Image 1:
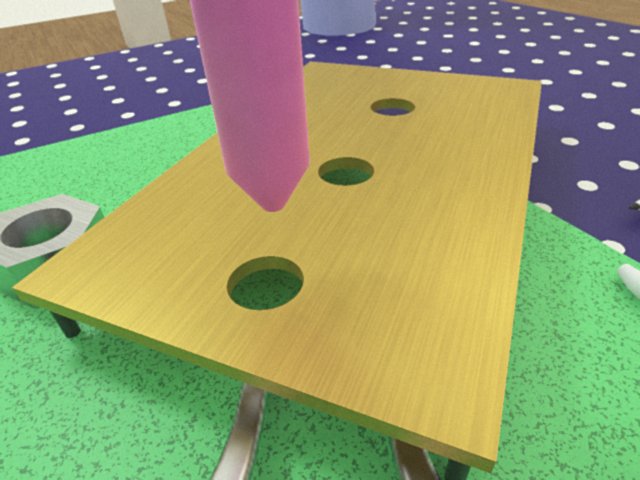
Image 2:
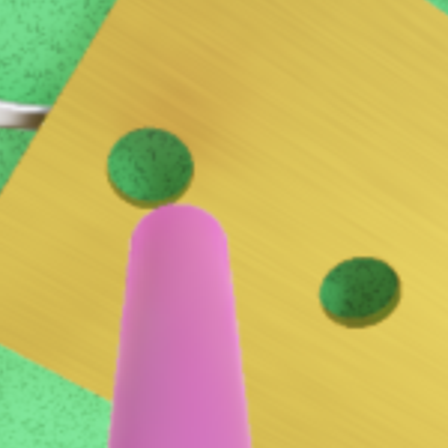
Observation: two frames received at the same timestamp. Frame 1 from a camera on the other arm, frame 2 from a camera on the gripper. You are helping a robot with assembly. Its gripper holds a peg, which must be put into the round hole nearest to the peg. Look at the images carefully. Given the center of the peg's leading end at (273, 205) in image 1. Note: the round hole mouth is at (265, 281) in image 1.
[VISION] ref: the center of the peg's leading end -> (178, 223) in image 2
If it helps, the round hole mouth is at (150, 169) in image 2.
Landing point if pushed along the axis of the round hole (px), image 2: (178, 189)
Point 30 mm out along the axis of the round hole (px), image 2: (146, 218)
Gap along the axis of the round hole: 21.0 mm
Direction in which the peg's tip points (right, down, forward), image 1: [0.05, 0.78, 0.63]
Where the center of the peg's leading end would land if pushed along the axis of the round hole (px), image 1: (281, 262)
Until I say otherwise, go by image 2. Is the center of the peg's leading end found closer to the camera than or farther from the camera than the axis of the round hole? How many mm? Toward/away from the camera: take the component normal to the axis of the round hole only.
5.1 mm farther
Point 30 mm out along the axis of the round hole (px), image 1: (249, 194)
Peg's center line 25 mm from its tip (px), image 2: (178, 274)
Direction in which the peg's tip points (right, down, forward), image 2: [0.01, -0.41, 0.91]
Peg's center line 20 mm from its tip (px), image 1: (264, 137)
